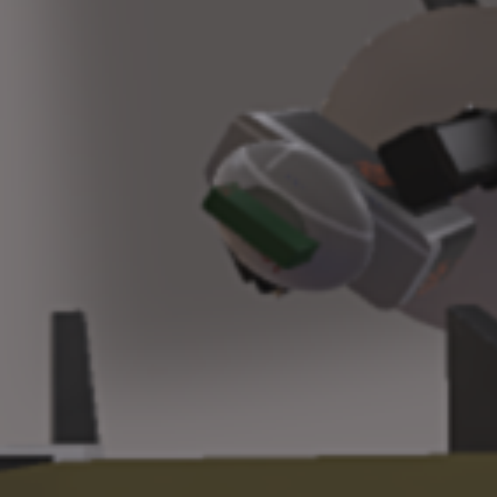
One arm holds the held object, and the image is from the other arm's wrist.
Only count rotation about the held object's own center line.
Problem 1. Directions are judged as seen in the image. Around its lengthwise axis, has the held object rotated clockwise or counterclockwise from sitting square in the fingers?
counterclockwise
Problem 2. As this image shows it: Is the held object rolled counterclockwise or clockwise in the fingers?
counterclockwise
